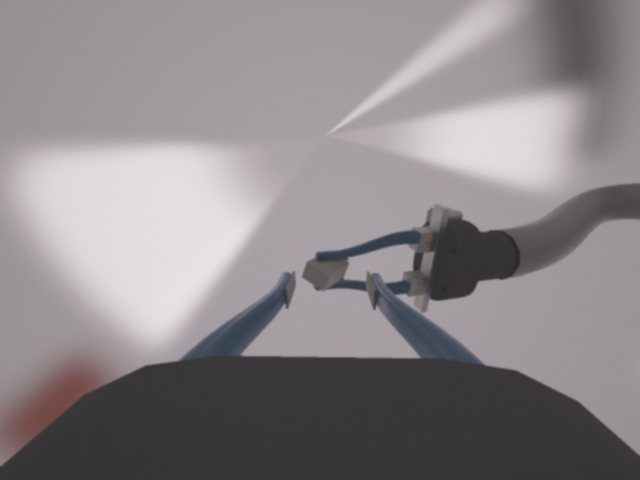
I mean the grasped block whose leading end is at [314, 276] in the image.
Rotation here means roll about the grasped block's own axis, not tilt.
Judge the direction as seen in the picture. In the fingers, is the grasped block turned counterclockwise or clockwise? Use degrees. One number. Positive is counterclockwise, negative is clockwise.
-13.6
